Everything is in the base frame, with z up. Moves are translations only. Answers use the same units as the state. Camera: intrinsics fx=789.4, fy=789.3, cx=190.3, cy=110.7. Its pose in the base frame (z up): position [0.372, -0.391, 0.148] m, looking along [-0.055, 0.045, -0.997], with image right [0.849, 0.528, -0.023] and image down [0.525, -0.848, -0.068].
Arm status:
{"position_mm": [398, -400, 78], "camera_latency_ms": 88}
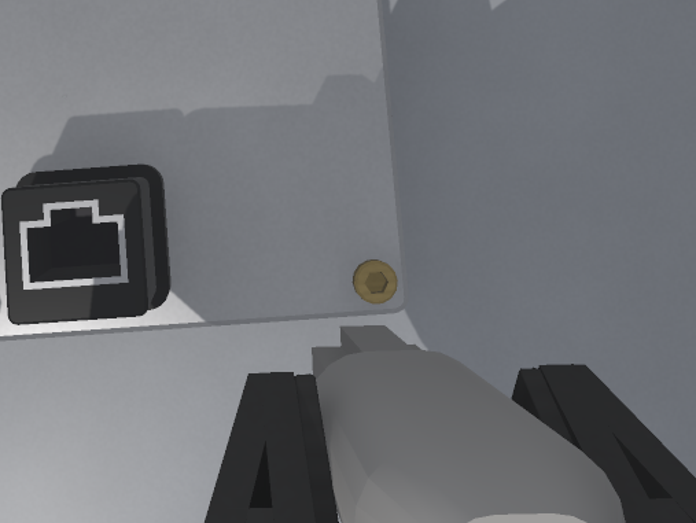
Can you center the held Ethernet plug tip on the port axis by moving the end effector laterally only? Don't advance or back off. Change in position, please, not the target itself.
[-36, -9, 0]
